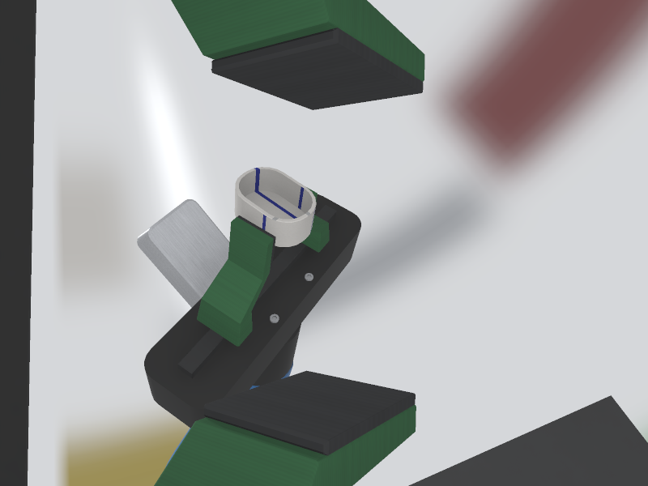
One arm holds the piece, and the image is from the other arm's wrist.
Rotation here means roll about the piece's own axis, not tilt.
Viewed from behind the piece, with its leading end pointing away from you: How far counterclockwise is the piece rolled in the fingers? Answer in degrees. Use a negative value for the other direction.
6.7

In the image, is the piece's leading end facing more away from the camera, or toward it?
Toward

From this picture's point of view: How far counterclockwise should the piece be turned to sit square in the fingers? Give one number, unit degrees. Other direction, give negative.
6.7
